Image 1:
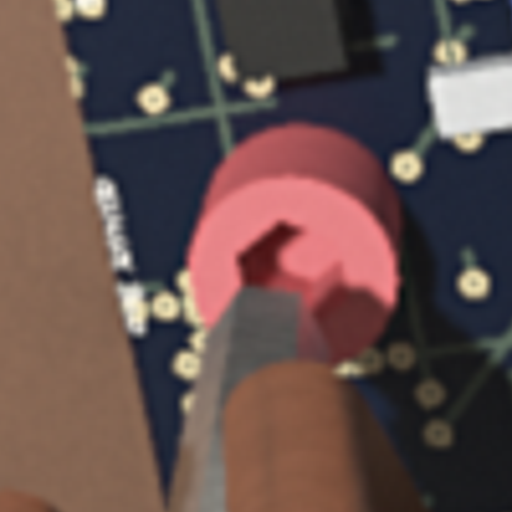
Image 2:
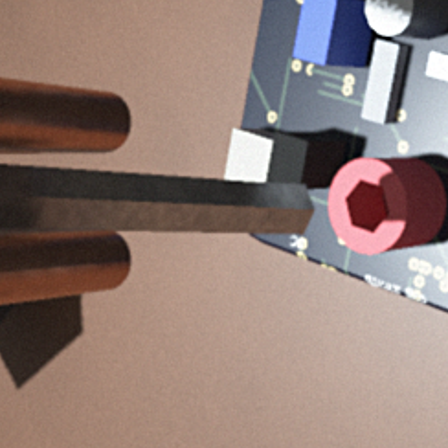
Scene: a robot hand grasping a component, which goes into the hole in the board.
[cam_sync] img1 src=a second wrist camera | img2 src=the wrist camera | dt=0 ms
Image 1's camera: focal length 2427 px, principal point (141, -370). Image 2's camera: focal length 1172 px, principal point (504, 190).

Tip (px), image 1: (266, 340)
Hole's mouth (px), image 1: (291, 277)
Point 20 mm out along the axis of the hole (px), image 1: (259, 438)
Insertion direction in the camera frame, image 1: [0.14, -0.13, 0.98]
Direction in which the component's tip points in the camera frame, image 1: [0.09, -0.03, 1.00]
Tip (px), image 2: (296, 209)
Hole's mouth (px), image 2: (366, 206)
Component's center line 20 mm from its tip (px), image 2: (156, 203)
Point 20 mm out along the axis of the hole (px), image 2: (257, 216)
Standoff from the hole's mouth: 11.8 mm
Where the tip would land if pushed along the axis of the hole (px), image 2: (357, 204)
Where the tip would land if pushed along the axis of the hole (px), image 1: (285, 253)
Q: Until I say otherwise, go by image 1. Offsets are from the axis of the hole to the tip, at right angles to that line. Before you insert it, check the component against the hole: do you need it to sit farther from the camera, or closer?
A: Farther
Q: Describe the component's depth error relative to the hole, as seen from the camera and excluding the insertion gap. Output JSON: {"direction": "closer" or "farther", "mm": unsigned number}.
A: {"direction": "closer", "mm": 1.3}
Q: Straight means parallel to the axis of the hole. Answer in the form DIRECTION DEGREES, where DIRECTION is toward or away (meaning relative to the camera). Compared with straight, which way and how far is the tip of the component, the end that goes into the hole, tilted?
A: away 6
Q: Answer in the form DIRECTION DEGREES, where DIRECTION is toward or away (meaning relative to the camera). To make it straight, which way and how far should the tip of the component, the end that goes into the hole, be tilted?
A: toward 6
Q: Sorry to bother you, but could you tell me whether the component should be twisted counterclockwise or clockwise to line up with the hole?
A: Clockwise
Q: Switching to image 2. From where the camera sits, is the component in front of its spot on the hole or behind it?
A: behind
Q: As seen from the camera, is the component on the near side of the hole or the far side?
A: far
